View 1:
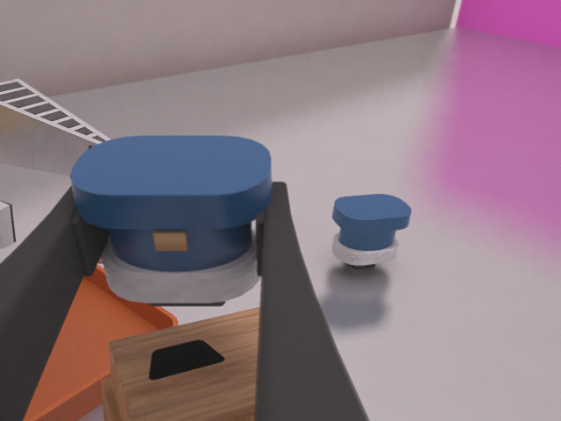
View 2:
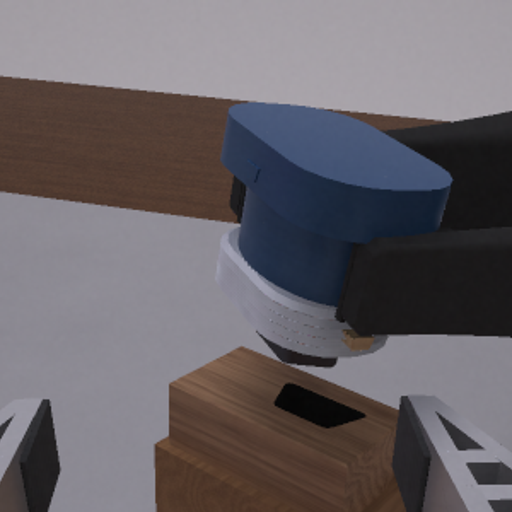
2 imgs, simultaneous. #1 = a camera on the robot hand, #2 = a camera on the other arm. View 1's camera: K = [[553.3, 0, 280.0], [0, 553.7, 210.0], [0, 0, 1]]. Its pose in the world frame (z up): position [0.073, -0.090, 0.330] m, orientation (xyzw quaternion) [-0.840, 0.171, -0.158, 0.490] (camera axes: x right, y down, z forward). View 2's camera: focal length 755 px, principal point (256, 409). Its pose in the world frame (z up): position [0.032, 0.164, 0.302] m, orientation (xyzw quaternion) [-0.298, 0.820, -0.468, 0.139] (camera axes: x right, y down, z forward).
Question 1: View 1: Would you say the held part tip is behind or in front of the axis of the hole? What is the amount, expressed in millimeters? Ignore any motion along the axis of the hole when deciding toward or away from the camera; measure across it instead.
7.6 mm behind
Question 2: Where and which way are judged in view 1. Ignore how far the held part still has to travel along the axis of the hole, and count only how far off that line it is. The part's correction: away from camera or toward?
Toward the camera.
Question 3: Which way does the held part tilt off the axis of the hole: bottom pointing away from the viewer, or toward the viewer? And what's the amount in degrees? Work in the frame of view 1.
4 degrees away
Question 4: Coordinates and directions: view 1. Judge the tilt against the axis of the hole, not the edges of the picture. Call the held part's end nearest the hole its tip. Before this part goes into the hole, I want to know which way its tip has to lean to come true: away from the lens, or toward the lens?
Toward the lens
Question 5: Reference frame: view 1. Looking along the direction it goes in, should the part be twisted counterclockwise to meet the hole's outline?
Yes.
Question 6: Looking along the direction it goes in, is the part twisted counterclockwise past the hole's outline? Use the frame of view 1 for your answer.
No.
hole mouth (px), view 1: (183, 357)
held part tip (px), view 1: (189, 294)
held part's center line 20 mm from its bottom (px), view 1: (182, 240)
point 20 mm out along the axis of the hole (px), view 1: (184, 305)
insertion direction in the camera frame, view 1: [-0.10, 0.88, 0.47]
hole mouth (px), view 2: (313, 407)
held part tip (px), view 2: (289, 343)
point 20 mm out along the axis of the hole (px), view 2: (321, 331)
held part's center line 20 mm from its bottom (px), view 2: (308, 261)
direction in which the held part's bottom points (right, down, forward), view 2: [-0.17, 0.81, 0.56]
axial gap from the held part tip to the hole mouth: 18.1 mm
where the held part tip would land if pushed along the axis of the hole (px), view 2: (284, 412)
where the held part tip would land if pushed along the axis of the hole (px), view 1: (187, 340)
